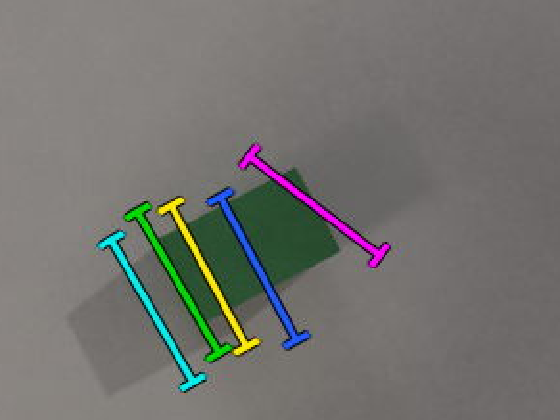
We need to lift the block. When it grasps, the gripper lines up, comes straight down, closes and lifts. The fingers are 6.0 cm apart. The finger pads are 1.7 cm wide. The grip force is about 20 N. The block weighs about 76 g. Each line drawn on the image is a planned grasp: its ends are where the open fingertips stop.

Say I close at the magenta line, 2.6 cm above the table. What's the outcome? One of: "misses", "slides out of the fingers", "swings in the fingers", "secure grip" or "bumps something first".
slides out of the fingers
